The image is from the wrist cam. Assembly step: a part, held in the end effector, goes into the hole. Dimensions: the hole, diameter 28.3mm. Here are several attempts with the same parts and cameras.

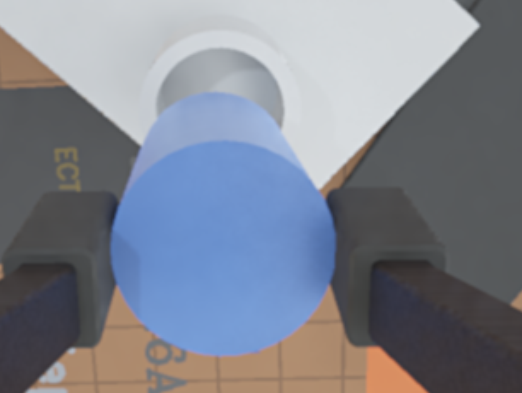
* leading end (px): (214, 166)
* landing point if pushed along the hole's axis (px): (214, 129)

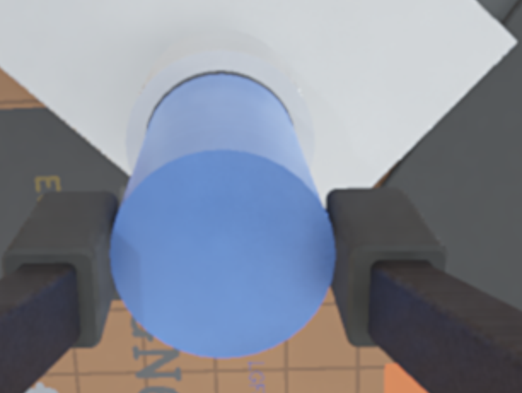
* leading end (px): (220, 149)
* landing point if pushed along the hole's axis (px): (220, 145)

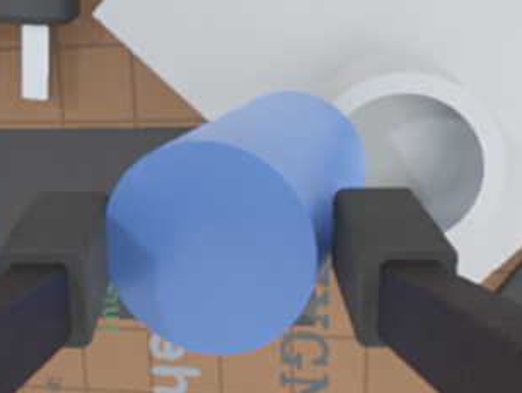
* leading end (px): (288, 166)
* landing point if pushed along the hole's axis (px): (289, 162)

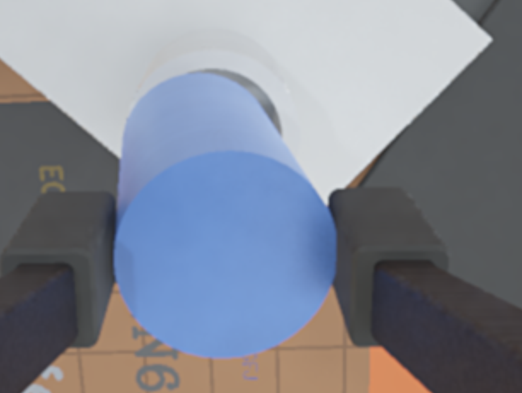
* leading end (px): (196, 147)
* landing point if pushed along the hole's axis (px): (198, 127)

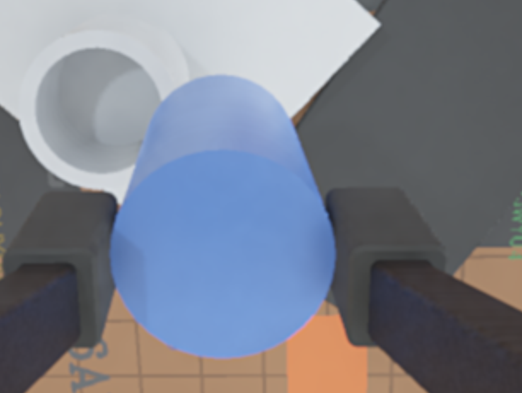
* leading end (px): (220, 149)
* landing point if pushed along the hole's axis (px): (223, 115)

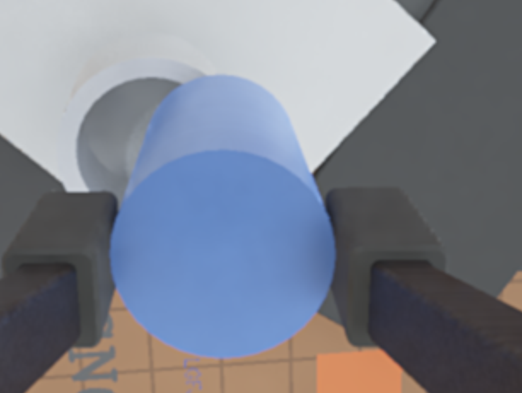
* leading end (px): (220, 149)
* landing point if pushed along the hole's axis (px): (218, 145)

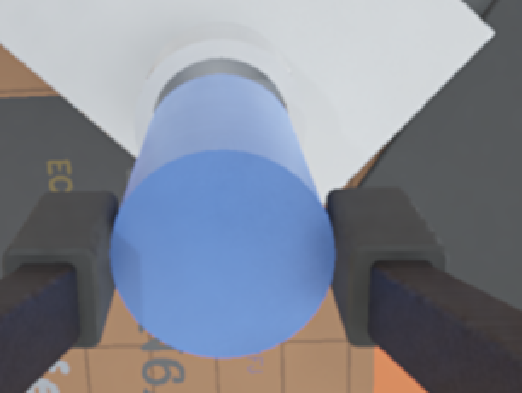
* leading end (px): (220, 149)
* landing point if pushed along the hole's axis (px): (219, 126)

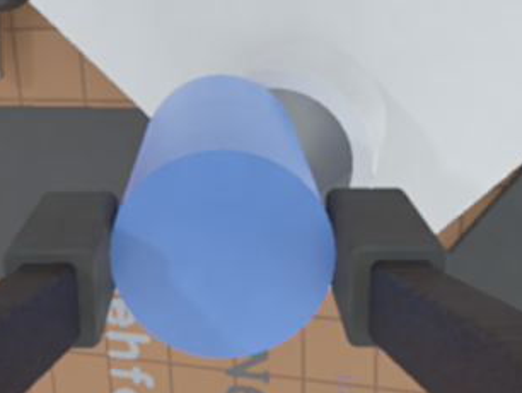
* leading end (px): (220, 149)
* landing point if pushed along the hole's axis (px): (227, 140)
